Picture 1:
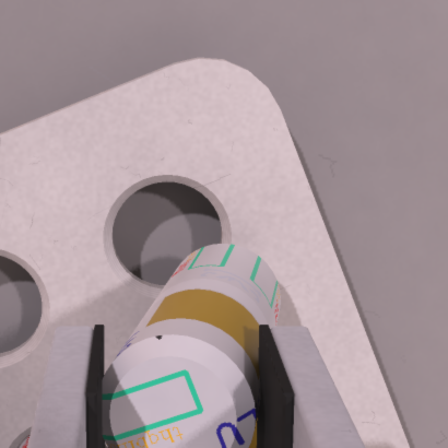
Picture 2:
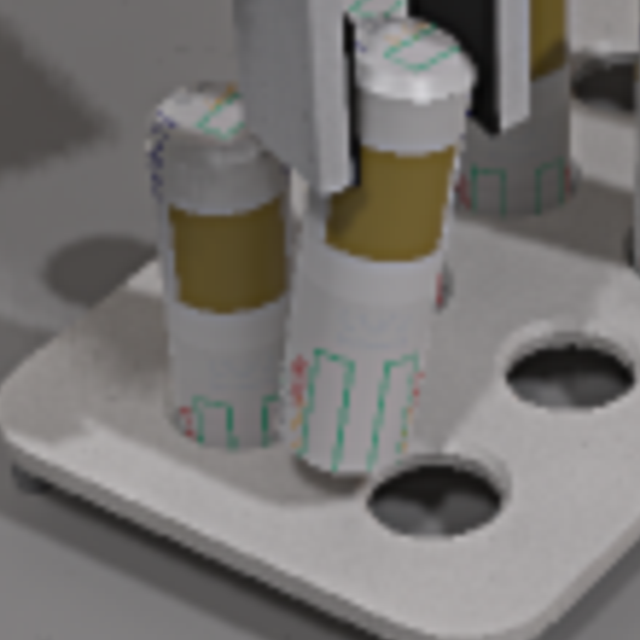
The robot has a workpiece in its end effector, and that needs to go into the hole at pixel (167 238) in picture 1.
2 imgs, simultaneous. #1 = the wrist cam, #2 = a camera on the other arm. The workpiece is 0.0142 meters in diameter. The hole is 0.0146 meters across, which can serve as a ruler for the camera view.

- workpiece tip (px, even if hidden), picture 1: (225, 295)
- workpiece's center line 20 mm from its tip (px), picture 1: (206, 339)
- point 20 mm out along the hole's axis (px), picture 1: (172, 280)
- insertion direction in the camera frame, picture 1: [0.00, -0.19, 0.98]
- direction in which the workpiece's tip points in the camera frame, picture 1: [0.18, -0.14, 0.97]
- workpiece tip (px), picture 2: (341, 443)
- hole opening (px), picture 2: (433, 487)
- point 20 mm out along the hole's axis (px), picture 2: (428, 328)
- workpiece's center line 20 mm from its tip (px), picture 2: (366, 276)
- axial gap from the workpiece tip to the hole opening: 4.8 mm
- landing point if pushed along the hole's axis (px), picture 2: (343, 479)
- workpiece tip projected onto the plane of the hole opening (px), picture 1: (222, 285)

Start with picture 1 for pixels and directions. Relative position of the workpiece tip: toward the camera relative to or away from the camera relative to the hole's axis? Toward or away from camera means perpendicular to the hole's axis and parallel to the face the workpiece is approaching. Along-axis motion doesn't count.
away

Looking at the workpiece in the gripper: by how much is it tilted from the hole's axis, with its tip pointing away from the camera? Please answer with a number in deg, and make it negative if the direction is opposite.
5

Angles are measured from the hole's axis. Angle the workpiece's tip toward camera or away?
toward

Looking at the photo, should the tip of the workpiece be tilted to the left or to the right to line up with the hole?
To the left.

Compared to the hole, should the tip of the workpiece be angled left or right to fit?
Left.

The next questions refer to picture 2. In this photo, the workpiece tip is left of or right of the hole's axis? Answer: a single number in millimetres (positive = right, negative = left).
-9.6

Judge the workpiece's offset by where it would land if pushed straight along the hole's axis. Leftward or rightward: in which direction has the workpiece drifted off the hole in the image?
Leftward
